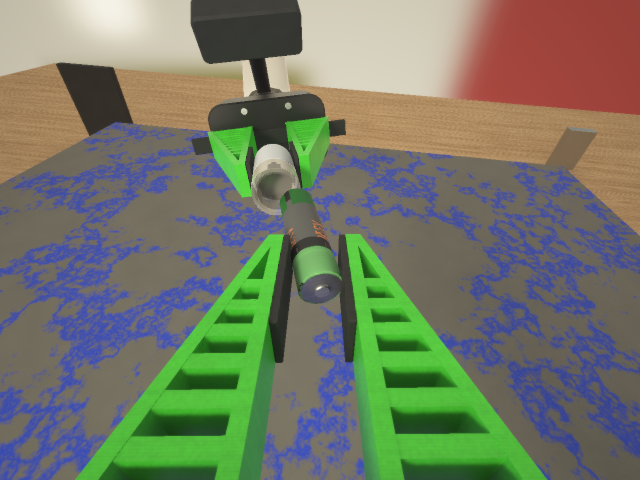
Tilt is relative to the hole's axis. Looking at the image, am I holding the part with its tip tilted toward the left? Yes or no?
Yes

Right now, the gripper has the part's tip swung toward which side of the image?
Left

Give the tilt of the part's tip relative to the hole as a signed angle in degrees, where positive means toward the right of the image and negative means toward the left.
-2.4°

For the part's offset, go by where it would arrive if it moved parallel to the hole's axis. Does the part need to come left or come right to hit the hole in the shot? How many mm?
Left, 7.7 mm

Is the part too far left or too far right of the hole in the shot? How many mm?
Right, 7.7 mm

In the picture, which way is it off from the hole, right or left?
right

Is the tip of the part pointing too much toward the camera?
Yes

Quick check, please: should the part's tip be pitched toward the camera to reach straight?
No

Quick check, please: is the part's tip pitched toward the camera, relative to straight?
Yes

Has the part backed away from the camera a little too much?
Yes
